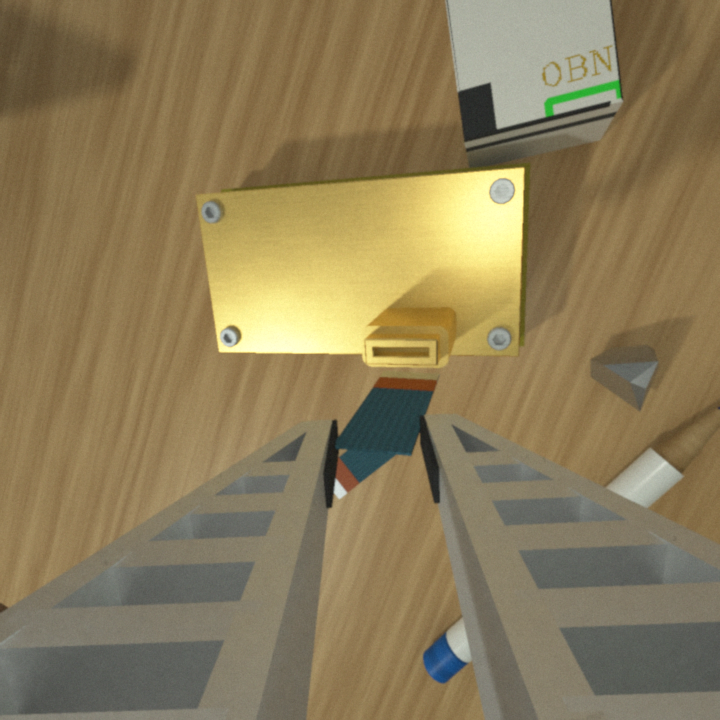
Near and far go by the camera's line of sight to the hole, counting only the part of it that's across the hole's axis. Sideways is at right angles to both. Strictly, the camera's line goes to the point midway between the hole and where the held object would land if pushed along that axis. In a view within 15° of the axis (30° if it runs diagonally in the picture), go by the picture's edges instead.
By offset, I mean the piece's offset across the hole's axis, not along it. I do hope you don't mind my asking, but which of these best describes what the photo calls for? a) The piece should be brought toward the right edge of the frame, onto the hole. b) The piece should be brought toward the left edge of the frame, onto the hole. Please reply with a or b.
b
